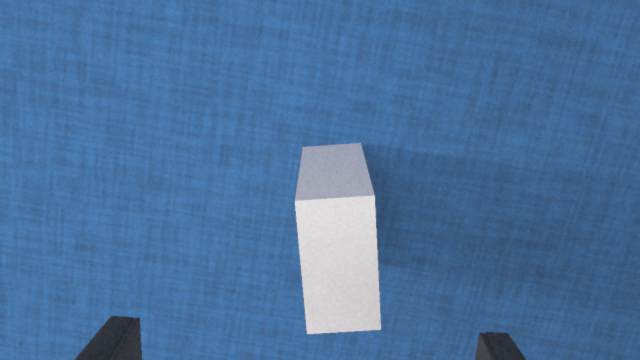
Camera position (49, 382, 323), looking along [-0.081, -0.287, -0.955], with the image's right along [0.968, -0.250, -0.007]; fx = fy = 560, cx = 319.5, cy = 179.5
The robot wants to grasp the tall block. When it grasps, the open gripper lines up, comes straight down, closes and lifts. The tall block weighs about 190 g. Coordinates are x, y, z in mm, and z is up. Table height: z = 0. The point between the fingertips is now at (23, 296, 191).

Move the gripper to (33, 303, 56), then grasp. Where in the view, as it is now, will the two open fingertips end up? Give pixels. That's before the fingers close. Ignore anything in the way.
(240, 170) and (422, 179)

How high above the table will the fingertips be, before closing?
56 mm

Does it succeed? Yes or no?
Yes

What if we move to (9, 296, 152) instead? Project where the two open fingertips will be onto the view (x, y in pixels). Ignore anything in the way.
(139, 286) and (405, 297)

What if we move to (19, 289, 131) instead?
(187, 269) and (427, 280)
